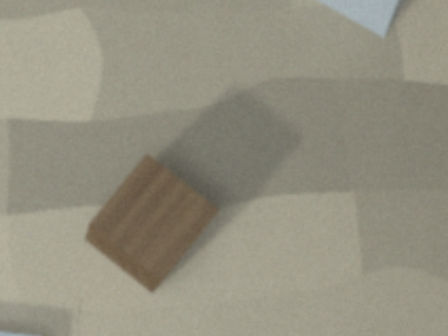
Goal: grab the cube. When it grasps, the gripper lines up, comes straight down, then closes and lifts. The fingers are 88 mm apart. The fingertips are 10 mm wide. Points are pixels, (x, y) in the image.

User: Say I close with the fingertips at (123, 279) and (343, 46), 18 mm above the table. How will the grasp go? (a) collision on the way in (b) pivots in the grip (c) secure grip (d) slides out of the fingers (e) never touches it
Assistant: c
